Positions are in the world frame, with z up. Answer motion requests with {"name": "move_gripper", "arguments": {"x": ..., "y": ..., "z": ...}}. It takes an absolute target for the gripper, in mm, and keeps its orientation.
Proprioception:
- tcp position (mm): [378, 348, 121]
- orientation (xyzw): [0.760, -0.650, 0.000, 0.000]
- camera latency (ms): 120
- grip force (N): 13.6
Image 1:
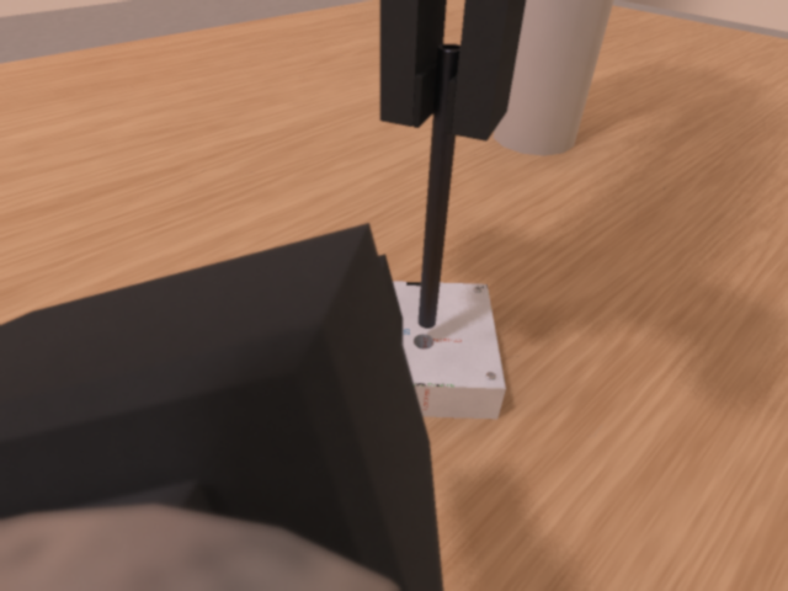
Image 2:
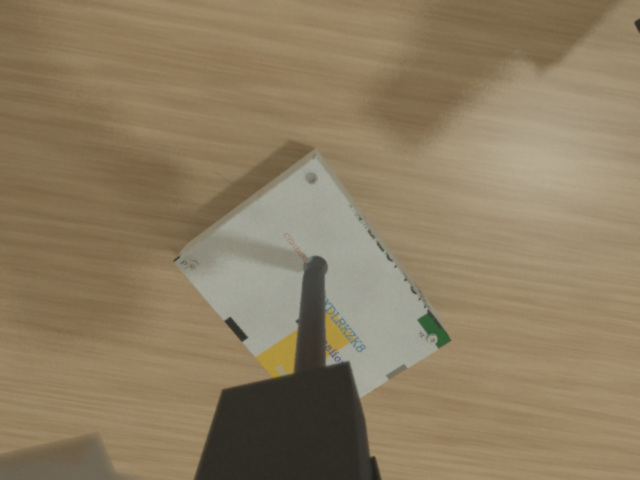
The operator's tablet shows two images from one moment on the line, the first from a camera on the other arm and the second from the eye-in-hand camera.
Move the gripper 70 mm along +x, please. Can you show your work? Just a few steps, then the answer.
Now at [378, 348, 121]
Move by [70, 0, 0]
x: 378 + 70 = 448
y: 348 + 0 = 348
z: 121 + 0 = 121
Answer: {"name": "move_gripper", "arguments": {"x": 448, "y": 348, "z": 121}}
